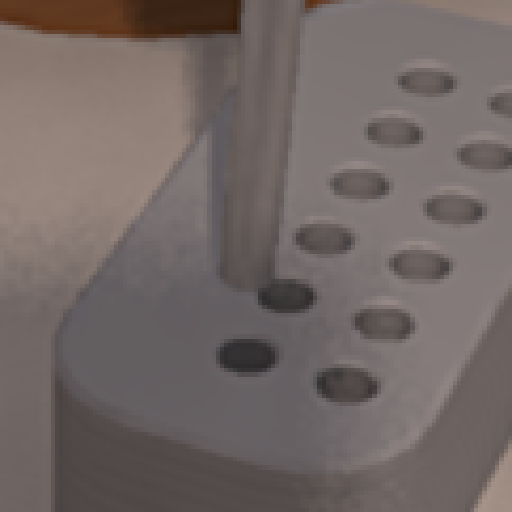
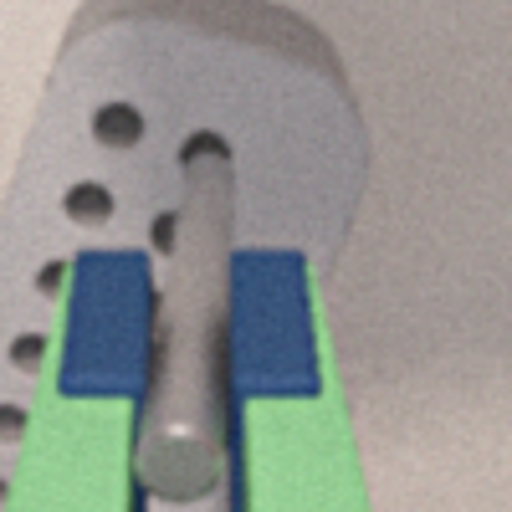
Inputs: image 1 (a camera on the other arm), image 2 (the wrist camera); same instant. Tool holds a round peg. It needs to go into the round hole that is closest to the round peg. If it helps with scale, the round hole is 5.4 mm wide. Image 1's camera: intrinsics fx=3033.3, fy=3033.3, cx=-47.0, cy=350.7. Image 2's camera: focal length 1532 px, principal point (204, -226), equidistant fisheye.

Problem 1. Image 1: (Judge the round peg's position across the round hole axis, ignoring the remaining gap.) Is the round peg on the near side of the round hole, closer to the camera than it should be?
Yes
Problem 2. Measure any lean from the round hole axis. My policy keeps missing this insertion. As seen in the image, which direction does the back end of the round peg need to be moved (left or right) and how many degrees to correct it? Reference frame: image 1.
Left, 2 degrees
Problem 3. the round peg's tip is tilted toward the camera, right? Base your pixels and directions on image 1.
no
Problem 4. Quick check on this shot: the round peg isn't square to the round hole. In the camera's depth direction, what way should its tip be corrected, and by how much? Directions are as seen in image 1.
Toward the camera, 6°
